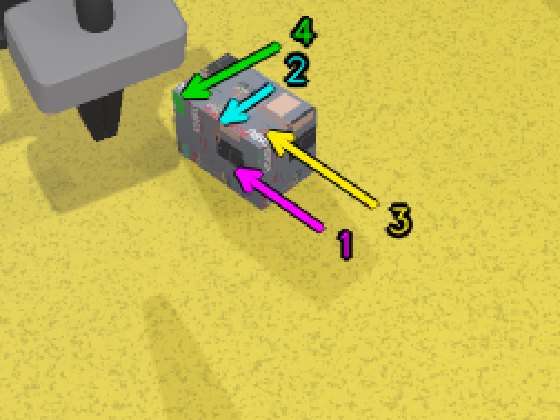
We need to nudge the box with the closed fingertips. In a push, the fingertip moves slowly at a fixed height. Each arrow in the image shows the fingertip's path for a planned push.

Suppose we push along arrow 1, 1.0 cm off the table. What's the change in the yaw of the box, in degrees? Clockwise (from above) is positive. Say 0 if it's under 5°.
25
